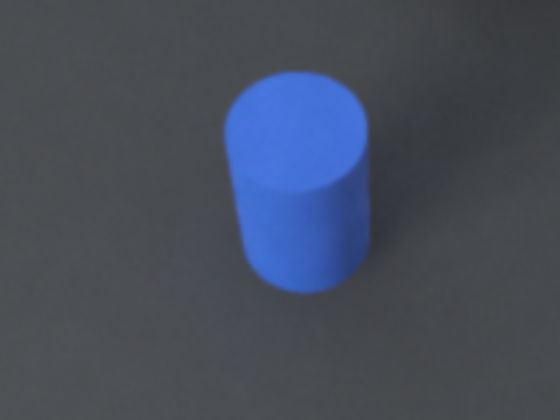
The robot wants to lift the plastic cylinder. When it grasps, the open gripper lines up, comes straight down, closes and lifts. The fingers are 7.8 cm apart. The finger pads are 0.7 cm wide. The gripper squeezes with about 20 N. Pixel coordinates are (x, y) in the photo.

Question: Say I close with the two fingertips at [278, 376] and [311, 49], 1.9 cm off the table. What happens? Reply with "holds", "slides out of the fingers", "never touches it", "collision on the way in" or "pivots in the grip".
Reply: holds
